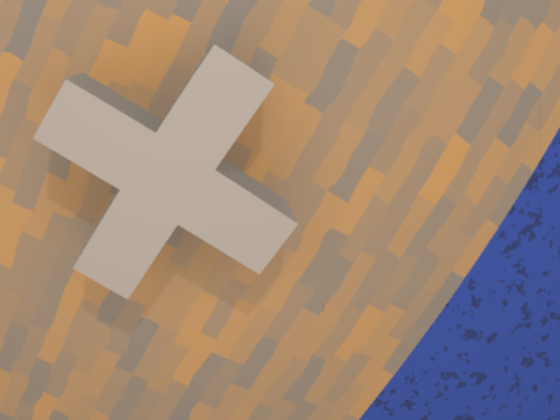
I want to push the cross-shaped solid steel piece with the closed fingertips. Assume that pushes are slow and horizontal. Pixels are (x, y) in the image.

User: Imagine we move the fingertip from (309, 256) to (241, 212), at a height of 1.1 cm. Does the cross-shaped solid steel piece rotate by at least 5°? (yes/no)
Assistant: no
